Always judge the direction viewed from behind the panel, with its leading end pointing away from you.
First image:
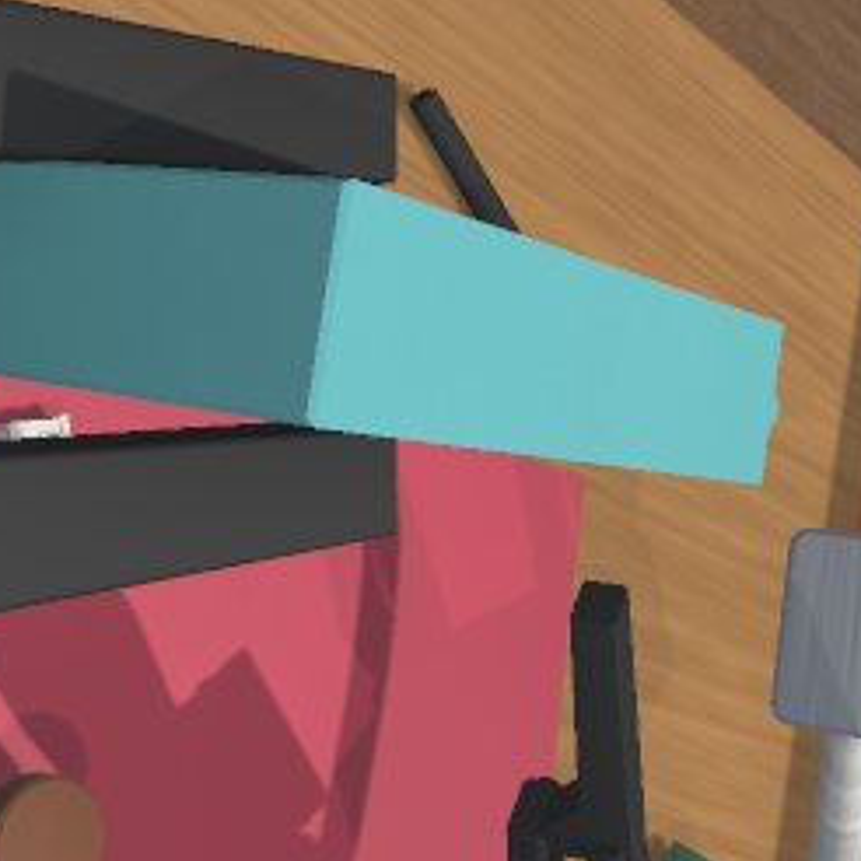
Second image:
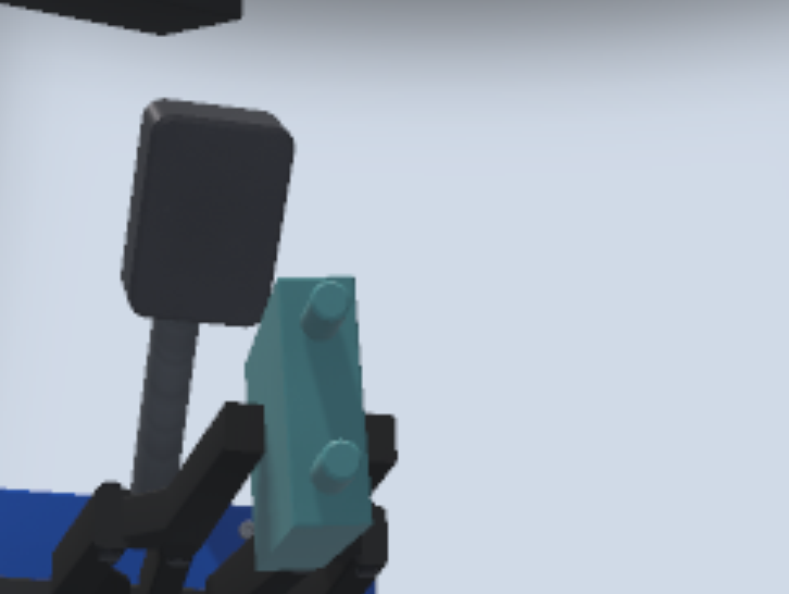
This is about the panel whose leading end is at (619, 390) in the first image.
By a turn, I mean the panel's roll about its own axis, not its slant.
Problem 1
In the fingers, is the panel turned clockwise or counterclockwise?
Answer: clockwise
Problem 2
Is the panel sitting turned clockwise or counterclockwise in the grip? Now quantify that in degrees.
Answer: 5.2 degrees clockwise
